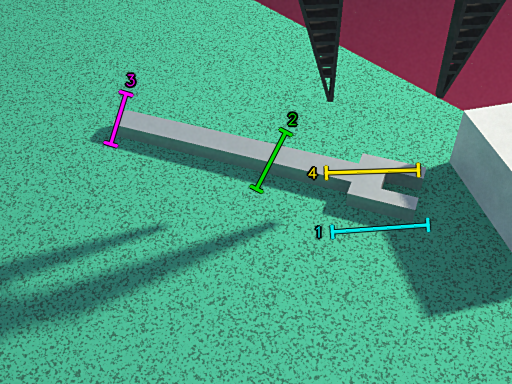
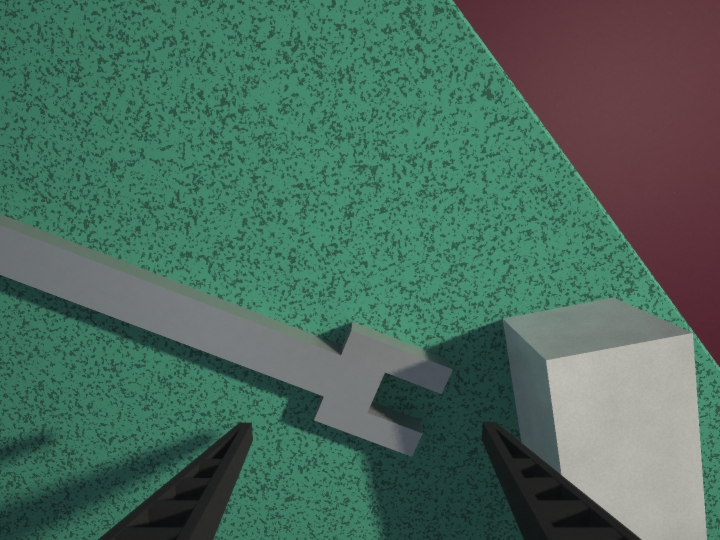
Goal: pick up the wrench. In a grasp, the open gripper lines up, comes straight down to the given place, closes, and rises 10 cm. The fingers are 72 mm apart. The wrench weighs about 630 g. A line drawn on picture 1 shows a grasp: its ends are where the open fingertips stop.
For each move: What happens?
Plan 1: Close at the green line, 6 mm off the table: It's held firmly, and lifts cleanly.
